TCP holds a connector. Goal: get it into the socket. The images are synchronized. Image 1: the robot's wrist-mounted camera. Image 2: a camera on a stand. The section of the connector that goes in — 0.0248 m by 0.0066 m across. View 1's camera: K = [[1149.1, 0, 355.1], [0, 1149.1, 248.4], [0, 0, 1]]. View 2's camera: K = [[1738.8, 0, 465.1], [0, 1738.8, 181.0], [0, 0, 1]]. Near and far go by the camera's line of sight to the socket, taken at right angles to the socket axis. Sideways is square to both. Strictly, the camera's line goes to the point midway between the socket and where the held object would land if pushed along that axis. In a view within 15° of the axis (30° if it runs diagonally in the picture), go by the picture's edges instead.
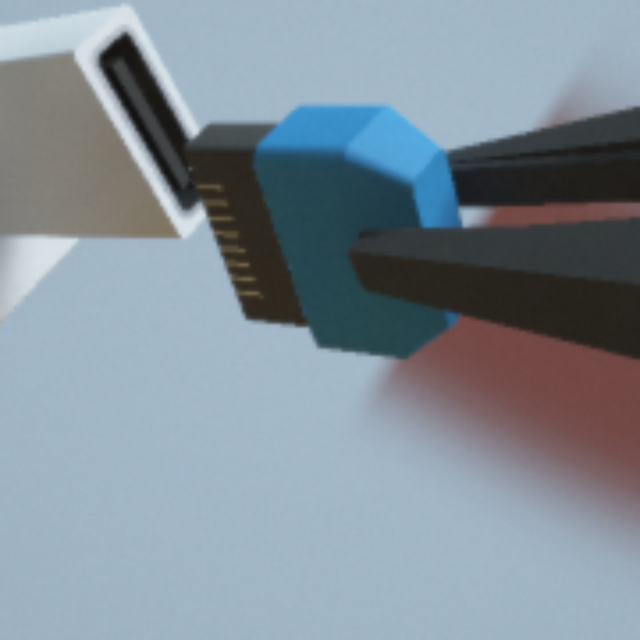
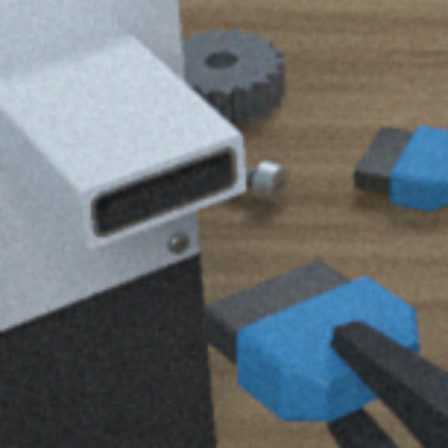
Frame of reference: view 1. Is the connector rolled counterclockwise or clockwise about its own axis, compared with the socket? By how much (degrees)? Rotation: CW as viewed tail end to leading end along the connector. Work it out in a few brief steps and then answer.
Across its leading end, its midline runs from (196, 133) to (259, 307)
Matched to the socket, that would run from (190, 139) to (264, 301)
So it's rolled about 6° clockwise
Answer: Clockwise, 6°

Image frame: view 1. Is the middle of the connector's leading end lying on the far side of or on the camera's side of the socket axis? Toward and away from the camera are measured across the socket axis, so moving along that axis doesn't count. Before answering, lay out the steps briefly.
View 1: leading end at (229, 224), socket at (157, 125)
View 2: leading end at (261, 298), socket at (166, 191)
Let g be the gap along the axis, d the offset away from view 1's camera, and s the offset downward in view 1
s ≈ 12.8 mm
In view 1 it looks 7.3 mm out along the axis: 0.69 g + 0.73 d - 0.04 s = 7.3
In view 2 it looks 23.5 mm out along the axis: 0.67 g - 0.3 d + 0.67 s = 23.5
Solving: g = 19.0 mm, d = -7.3 mm
Answer: Camera's side

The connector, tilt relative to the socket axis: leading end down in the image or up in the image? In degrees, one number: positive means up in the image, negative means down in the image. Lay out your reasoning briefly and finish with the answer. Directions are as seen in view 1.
Leading end at (229, 224)
10 mm back along its center line: (298, 229)
If it were straight, that would be at (293, 224)
The difference has a component of 5.5 px down in the image
At about 8.75 px/mm, that's 5.5 / 8.75 = 0.6 mm
Its tail end leans asin(0.6 / 10) = 3° that way, so its leading end points up in the image
Answer: 3

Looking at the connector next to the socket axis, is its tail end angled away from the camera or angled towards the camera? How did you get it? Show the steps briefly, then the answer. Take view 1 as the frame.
If it were straight, the connector would be seen about 47° from end-on
It's seen about 52° from end-on
Its tail end leans 52 - 47 = 5° away from the camera, so its leading end points towards the camera
Answer: Away

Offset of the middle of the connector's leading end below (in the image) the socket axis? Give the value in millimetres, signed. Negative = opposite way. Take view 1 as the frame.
12.8

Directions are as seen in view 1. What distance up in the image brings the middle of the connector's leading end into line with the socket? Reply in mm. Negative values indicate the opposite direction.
12.8
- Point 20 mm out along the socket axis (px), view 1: (270, 116)
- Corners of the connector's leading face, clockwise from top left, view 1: (179, 148), (212, 119), (273, 291), (245, 323)
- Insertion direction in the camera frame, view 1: [-0.80, -0.01, 0.60]
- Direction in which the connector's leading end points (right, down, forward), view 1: [-0.85, -0.07, 0.52]
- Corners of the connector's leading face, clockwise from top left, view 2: (199, 306), (320, 257), (319, 290), (199, 340)
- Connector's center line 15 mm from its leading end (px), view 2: (317, 339)
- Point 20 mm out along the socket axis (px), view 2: (226, 252)
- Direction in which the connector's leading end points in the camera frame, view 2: [-0.67, -0.40, 0.62]
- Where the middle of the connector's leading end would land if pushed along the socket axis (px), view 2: (205, 240)
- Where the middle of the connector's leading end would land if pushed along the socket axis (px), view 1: (122, 224)
